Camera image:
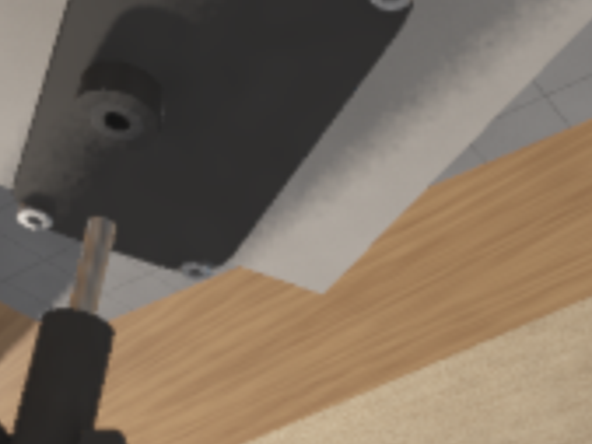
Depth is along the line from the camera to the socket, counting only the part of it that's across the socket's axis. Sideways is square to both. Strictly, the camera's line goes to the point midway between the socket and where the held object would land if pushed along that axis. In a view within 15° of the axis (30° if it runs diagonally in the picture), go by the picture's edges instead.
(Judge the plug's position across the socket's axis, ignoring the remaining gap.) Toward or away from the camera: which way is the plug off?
Toward the camera
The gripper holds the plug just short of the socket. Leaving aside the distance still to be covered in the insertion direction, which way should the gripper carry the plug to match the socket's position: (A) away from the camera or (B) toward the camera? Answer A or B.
A
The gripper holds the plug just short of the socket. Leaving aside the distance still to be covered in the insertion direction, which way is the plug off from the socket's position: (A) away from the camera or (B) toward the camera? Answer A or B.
B
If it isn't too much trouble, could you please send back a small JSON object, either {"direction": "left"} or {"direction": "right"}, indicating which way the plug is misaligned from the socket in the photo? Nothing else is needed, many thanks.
{"direction": "right"}
